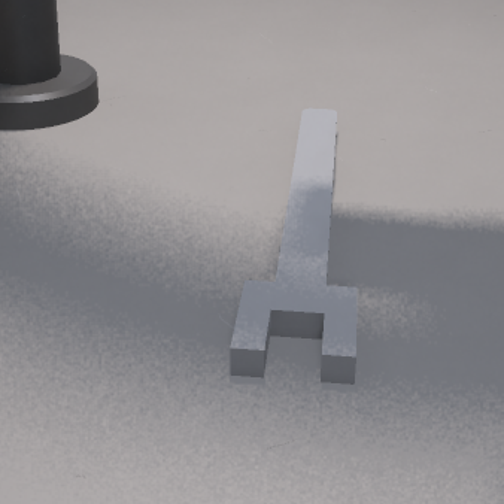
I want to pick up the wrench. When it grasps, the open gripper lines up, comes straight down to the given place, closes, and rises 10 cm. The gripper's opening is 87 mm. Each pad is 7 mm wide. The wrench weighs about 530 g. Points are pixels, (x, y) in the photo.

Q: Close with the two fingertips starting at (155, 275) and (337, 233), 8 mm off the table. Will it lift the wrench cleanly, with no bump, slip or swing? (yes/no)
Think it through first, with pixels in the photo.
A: Way in: clear.
The fingers overlap it by 4 mm from their tips.
Width at the pads: 32 mm
Once gripped, the pads press on it about 30° from head-on.
Weight: about 530 g
Center of mass: (308, 222), 20 mm horizontally from the middle of where it's gripped
That's more twist than the pads can resist.
Answer: no
